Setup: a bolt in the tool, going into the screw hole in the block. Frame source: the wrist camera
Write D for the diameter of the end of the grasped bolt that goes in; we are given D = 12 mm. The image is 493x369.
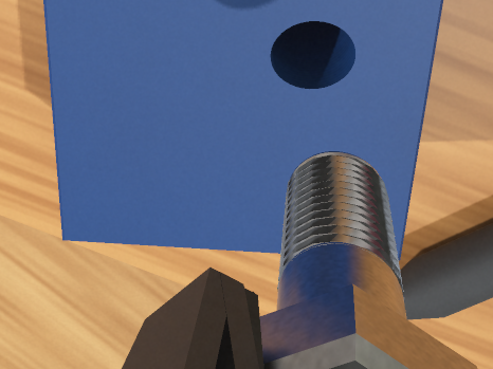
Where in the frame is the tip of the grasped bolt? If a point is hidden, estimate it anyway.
(336, 194)

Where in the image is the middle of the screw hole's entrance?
(312, 55)

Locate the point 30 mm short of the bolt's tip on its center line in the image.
(340, 326)

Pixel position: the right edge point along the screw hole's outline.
(355, 50)

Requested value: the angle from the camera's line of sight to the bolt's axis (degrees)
23°

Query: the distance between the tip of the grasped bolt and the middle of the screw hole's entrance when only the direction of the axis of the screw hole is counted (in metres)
0.030 m

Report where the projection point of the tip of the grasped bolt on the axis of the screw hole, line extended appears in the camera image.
(335, 194)

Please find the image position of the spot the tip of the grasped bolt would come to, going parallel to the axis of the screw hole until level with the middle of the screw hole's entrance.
(313, 55)

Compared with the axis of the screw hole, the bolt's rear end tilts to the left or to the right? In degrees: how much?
left, 3°

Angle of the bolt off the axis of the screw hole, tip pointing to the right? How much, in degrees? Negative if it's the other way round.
3

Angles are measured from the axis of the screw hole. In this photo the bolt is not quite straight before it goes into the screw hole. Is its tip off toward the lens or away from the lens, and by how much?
Away from the lens, 20°

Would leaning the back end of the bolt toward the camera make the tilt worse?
Yes
